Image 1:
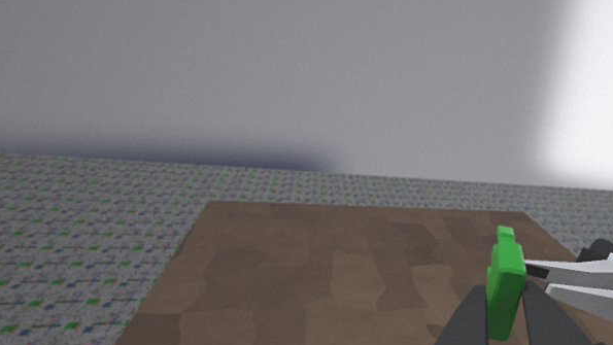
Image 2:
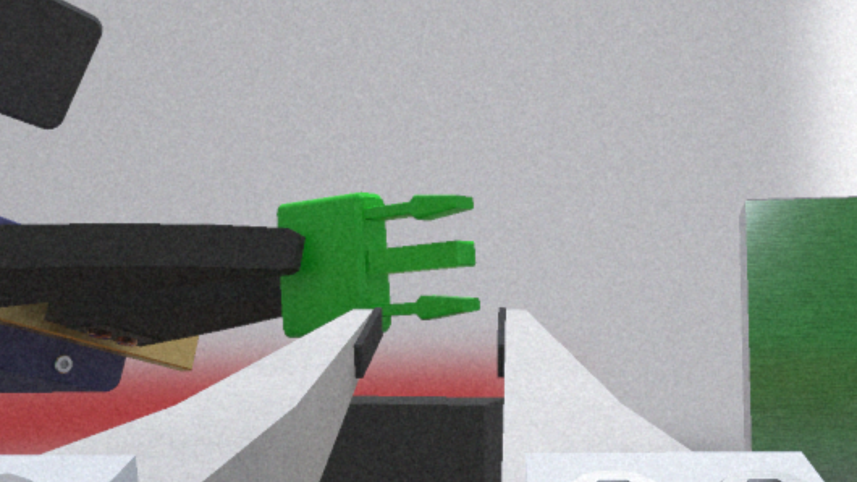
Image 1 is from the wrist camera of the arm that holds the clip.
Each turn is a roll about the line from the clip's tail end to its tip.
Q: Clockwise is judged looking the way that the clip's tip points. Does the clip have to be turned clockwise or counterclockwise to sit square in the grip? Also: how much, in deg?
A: 18° counterclockwise
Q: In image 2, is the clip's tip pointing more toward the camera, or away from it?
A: toward
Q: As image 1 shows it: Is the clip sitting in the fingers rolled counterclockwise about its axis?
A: no
